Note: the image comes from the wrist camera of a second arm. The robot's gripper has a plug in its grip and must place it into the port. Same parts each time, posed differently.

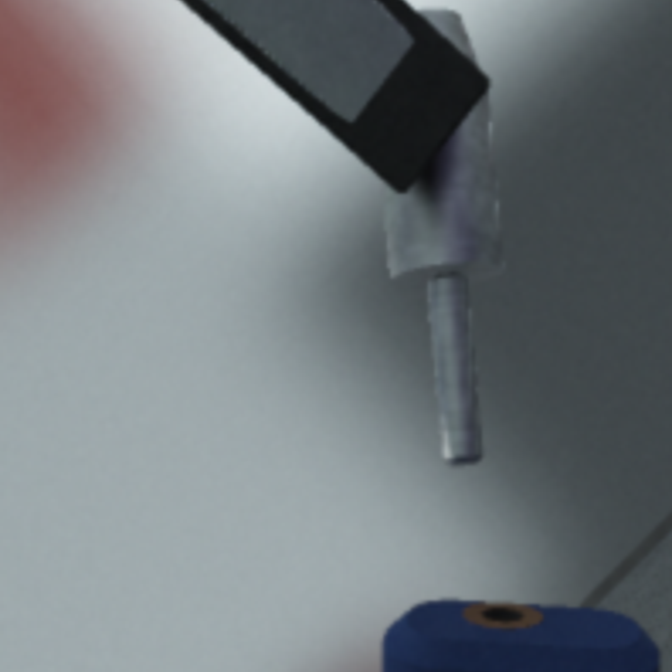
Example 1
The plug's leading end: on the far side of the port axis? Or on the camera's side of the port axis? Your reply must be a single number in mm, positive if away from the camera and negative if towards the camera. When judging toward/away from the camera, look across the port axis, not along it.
+2.7

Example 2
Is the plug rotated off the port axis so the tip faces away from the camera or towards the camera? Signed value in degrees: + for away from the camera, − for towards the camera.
-19
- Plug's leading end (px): [463, 464]

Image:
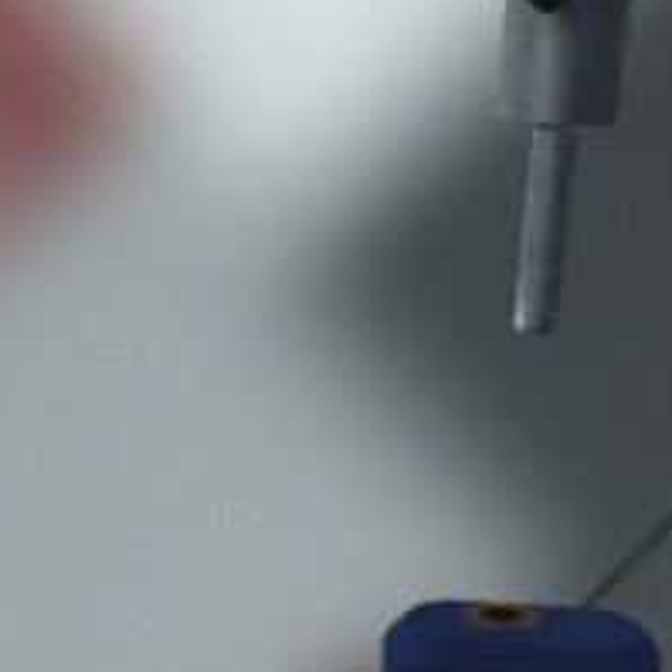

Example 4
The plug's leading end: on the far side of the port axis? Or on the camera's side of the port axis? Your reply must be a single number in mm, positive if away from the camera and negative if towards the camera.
-0.1

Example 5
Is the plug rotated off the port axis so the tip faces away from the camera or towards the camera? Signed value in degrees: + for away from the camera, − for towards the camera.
-1
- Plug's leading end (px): [535, 332]

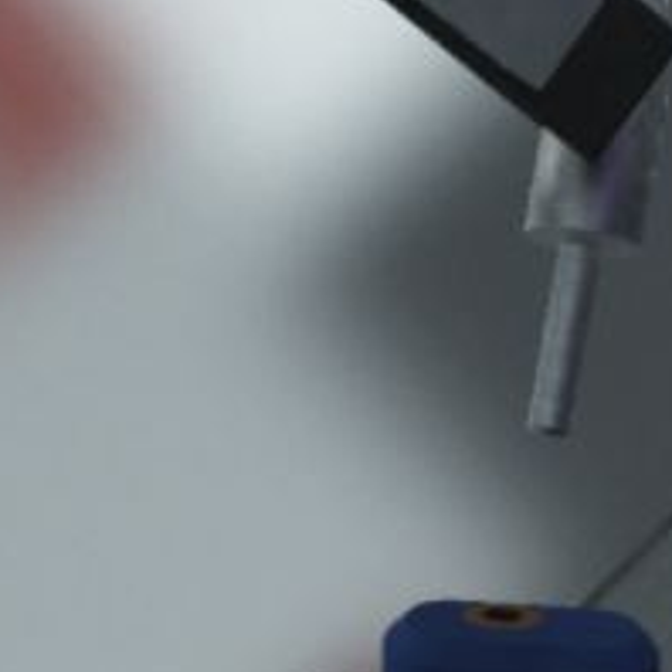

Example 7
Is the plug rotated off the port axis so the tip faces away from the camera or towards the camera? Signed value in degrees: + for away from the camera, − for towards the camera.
-18
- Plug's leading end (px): [547, 436]

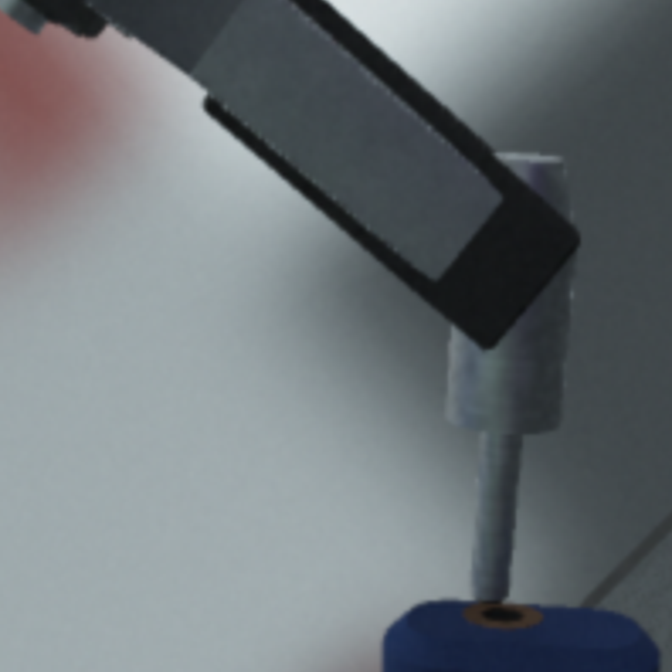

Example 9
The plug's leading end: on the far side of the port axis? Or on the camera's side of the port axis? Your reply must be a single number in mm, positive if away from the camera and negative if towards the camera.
+1.8

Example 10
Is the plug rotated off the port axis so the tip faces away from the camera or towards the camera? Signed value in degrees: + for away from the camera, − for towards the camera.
+1
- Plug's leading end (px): [488, 599]

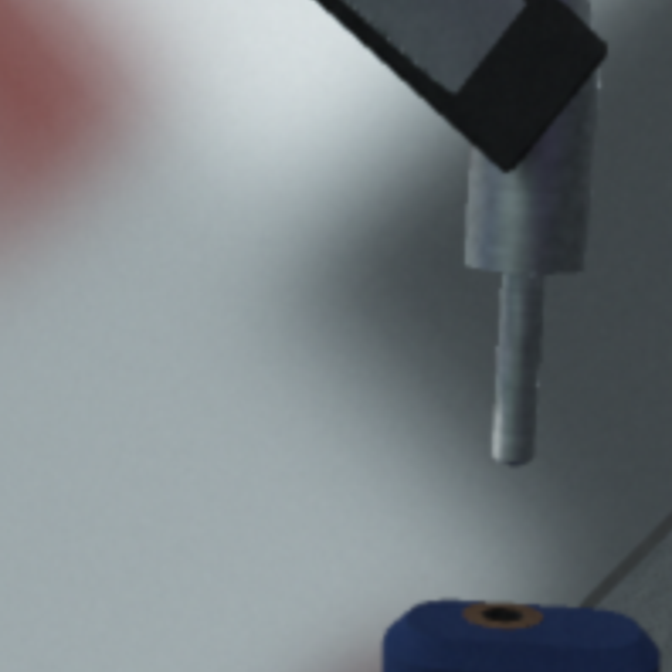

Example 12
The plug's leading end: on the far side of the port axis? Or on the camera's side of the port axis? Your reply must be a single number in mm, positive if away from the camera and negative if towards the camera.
0.0

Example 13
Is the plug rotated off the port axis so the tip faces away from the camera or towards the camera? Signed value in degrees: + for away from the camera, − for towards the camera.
0
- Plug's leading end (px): [512, 462]

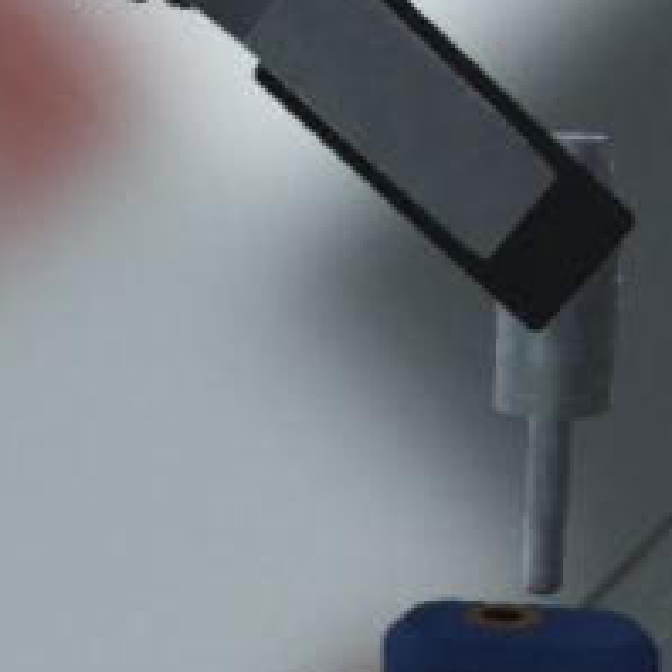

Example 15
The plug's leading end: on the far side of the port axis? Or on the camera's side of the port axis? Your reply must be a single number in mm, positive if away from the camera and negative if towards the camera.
-0.2

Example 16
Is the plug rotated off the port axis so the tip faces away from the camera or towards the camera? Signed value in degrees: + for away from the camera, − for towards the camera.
0
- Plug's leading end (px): [541, 590]

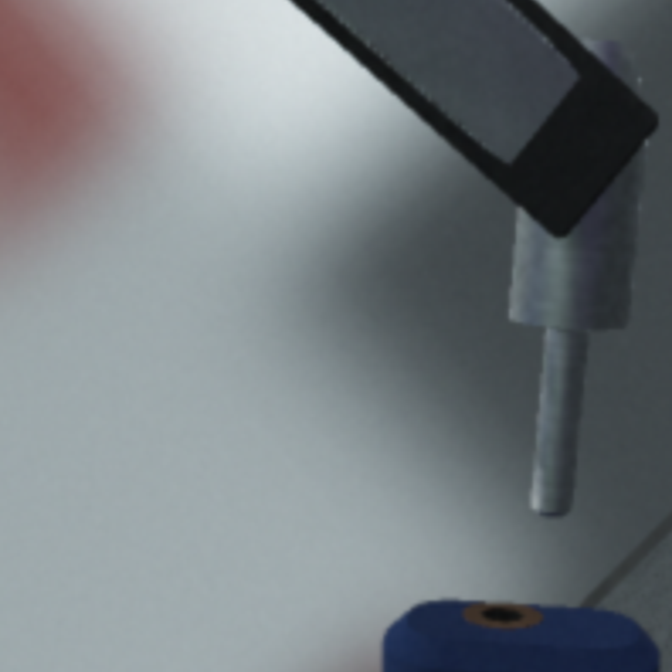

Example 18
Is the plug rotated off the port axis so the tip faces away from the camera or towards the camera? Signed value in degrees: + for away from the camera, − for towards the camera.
-2
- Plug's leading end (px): [550, 514]

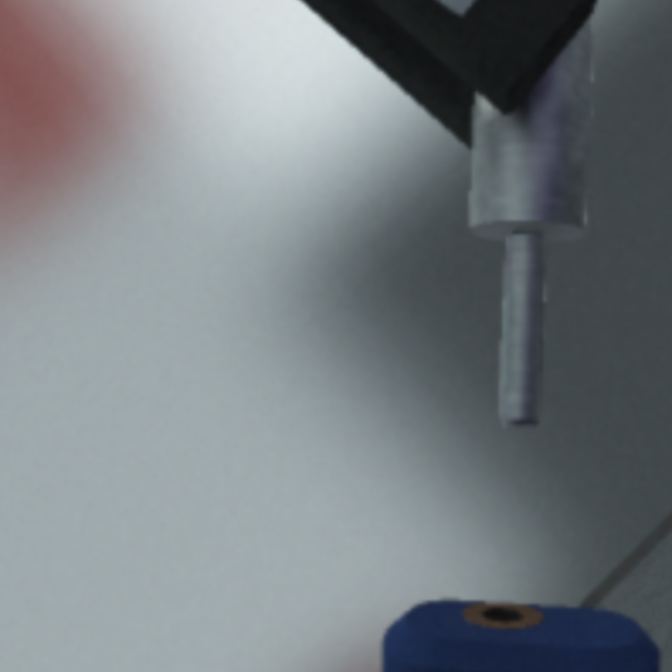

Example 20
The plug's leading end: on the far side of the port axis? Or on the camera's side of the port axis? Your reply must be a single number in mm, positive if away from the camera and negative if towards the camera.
+2.1

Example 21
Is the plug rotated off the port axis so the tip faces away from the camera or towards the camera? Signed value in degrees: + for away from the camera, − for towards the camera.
-17
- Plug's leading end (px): [518, 426]
